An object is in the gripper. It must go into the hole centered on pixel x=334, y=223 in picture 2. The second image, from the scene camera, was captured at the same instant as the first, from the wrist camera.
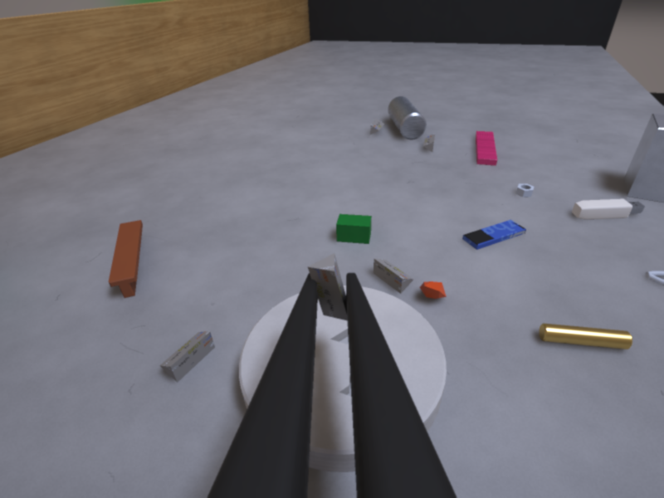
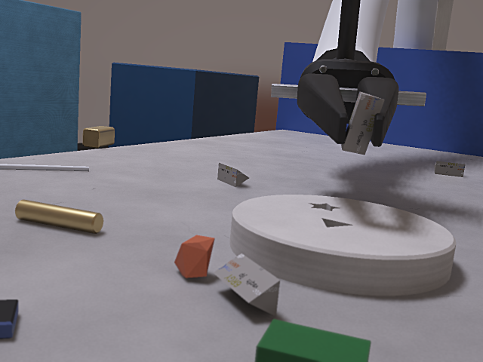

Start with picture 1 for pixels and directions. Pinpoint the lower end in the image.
(339, 312)
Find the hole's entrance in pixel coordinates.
(347, 336)
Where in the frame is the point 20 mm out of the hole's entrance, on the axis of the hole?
(347, 308)
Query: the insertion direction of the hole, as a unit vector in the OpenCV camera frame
[0.03, 0.81, 0.58]
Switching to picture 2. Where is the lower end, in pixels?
(349, 150)
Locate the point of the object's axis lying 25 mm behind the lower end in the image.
(367, 98)
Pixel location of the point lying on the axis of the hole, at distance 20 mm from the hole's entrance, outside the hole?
(339, 180)
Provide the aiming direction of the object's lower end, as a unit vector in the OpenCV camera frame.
[-0.27, 0.92, 0.27]
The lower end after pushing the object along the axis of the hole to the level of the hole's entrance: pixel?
(340, 216)
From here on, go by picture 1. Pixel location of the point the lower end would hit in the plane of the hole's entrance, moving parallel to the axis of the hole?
(341, 359)
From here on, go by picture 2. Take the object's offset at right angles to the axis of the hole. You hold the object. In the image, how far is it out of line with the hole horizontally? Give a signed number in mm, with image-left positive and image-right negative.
-3 mm
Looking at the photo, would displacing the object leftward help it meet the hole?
Yes
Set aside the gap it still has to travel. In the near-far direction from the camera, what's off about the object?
It's too far from the camera.
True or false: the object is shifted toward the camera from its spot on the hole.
False
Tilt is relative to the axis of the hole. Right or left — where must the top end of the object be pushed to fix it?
It must be pushed to the left.
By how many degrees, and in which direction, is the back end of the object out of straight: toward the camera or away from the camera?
2°, toward the camera
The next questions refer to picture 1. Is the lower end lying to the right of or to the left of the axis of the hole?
Left
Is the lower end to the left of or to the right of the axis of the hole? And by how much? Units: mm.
Left, 4 mm
